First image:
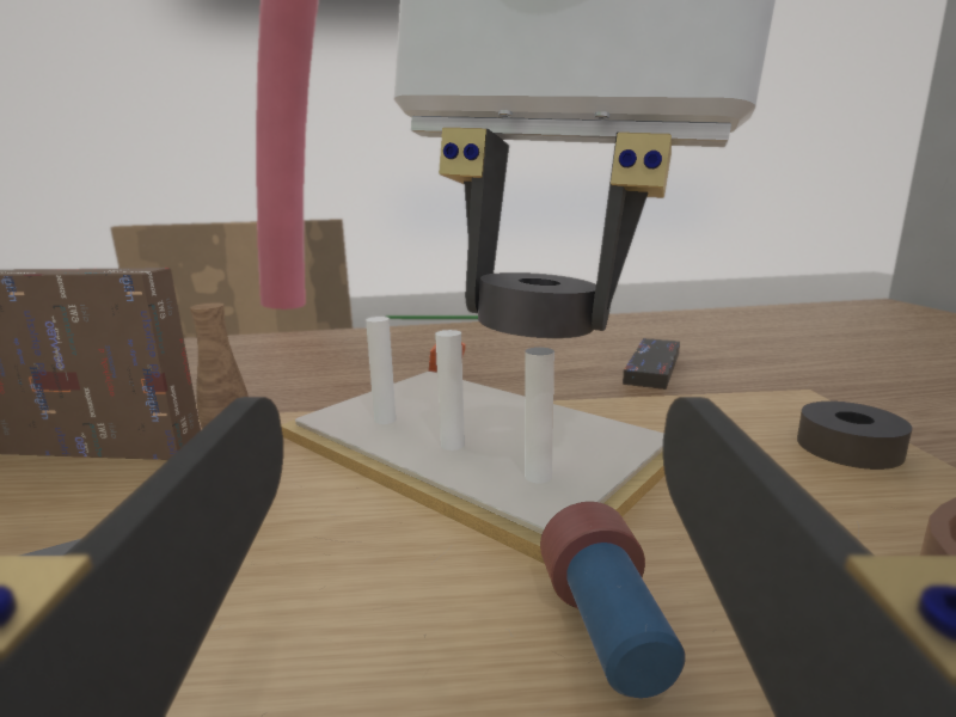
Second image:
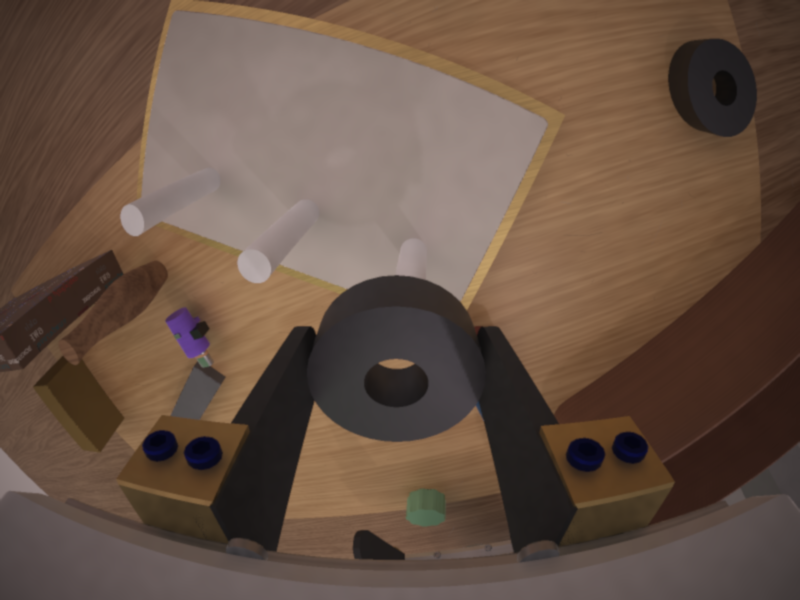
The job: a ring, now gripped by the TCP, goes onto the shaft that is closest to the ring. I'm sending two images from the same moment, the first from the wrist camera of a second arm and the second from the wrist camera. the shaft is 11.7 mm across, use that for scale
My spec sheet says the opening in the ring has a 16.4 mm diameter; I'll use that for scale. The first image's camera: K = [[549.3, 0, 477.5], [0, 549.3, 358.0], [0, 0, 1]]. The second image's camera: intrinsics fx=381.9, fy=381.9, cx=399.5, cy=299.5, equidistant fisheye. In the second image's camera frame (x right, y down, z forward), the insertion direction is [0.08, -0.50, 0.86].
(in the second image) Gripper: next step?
Tilt the ring's tail end 5° left, pivoting on its leading end. Then guide it straight on.

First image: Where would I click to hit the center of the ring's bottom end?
[535, 323]

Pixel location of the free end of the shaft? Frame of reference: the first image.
[539, 351]

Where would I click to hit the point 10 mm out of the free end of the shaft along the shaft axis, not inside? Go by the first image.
[539, 326]

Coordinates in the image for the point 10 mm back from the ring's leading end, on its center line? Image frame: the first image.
[537, 298]

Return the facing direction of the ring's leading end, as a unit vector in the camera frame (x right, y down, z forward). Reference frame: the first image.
[-0.06, 0.95, 0.30]

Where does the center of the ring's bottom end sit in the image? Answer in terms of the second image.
[396, 346]

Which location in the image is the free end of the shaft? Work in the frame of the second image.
[404, 321]

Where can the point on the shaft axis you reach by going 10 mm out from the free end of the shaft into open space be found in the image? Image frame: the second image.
[402, 340]

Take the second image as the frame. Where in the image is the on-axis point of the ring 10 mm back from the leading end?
[396, 368]

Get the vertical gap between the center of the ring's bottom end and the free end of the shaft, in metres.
0.0116

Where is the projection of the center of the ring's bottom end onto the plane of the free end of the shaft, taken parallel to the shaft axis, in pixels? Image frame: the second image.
[399, 324]

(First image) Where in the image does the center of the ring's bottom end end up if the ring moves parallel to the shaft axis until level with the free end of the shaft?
[535, 351]

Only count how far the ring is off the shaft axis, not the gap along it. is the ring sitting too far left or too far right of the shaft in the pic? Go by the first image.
too far left

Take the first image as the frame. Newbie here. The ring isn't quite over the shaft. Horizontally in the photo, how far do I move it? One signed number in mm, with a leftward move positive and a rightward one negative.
-1.7 mm

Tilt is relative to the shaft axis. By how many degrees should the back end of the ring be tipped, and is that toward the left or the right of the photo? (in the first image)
5°, toward the left.

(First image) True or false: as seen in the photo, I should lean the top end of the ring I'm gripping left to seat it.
True
